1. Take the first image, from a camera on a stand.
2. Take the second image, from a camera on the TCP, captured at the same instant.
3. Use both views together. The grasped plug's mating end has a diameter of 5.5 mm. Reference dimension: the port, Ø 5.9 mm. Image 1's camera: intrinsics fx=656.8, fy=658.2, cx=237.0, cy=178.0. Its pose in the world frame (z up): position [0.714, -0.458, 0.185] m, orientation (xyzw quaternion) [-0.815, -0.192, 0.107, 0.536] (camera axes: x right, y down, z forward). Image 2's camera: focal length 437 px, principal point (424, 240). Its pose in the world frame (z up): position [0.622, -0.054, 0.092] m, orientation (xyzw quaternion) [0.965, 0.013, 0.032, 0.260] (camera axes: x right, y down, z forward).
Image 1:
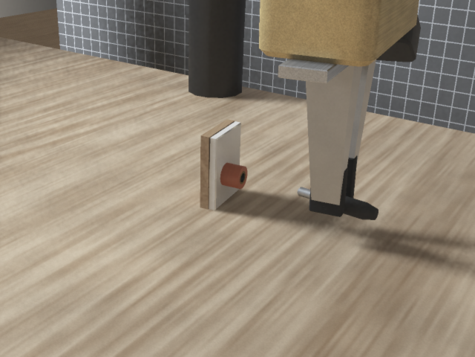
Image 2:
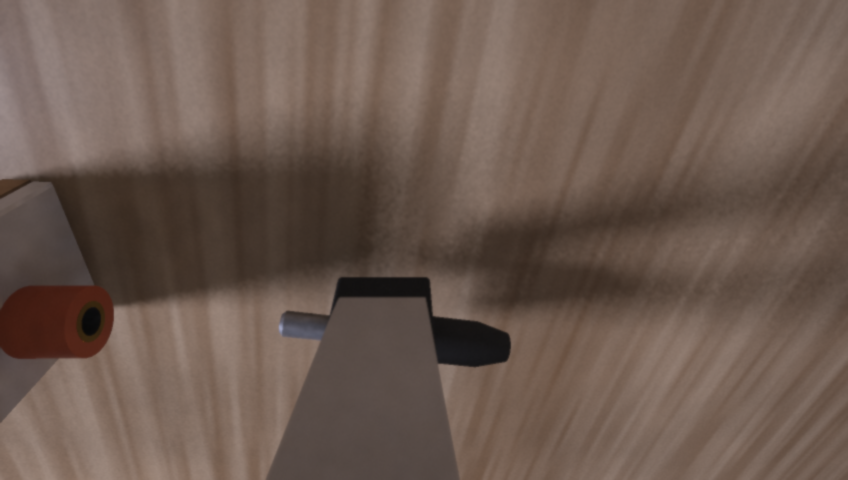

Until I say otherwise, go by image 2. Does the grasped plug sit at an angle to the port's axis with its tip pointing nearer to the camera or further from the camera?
nearer

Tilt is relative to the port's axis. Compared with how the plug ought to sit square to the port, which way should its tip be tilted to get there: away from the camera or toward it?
Away from the camera

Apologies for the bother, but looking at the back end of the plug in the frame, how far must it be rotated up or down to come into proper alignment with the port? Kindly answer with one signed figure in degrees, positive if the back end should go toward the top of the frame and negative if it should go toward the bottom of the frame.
+7°

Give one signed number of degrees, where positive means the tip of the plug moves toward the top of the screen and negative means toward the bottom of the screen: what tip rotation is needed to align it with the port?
-7

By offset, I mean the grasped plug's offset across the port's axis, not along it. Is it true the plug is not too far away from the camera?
No
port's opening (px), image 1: (242, 177)
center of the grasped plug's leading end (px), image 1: (298, 190)
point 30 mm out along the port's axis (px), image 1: (287, 187)
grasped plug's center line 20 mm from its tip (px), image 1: (328, 200)
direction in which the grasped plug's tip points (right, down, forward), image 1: [-0.83, -0.26, 0.50]
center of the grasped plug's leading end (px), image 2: (280, 323)
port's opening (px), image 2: (91, 321)
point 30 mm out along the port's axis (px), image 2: (242, 320)
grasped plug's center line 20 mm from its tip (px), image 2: (375, 333)
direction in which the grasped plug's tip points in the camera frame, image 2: [-0.98, -0.14, -0.15]
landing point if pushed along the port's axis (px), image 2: (93, 323)
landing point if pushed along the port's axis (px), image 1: (242, 178)
